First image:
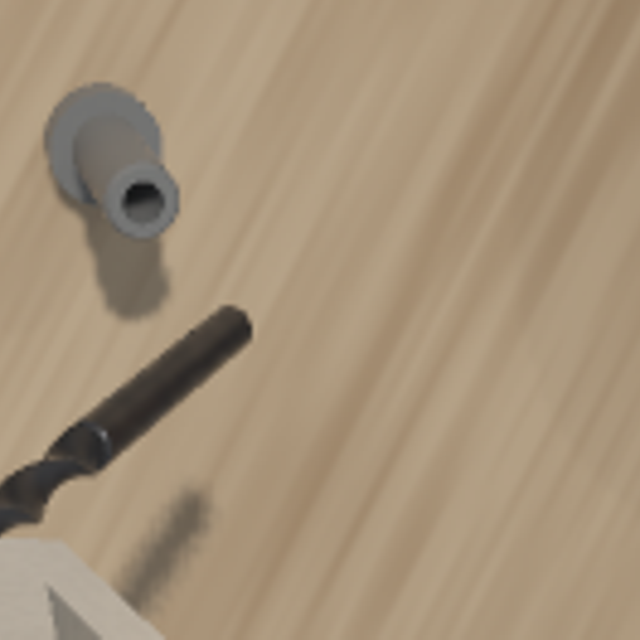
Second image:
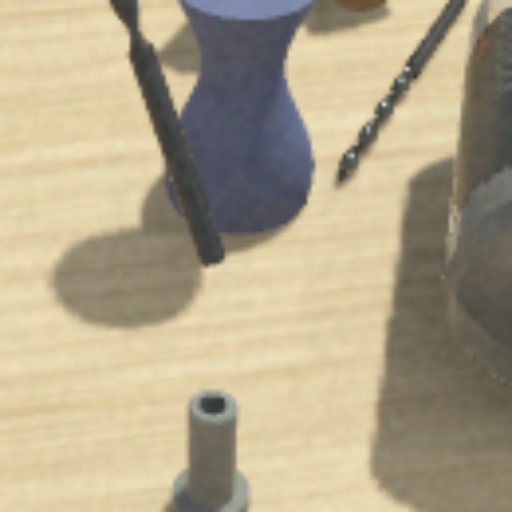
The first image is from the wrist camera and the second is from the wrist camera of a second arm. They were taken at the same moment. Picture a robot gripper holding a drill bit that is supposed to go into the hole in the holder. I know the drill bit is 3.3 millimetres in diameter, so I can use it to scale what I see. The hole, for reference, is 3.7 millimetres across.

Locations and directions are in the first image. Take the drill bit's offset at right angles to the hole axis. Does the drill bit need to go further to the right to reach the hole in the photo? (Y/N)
N
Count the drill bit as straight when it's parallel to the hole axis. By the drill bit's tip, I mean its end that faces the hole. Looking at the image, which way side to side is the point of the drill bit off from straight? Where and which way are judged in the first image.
Right
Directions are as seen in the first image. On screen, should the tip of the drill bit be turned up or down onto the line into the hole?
up
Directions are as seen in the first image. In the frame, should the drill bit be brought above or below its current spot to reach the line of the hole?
Above
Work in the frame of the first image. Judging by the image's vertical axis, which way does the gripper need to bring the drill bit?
Up
